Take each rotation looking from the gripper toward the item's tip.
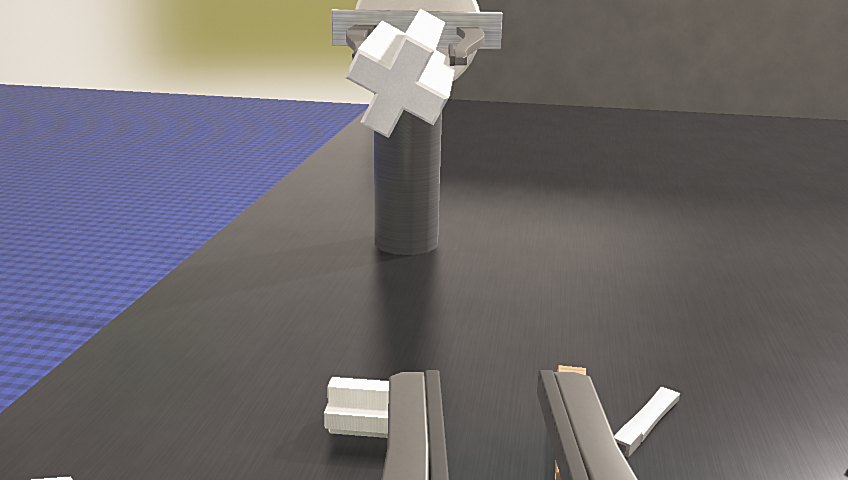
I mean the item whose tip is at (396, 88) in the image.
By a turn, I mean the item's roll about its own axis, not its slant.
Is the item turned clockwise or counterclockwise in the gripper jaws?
counterclockwise
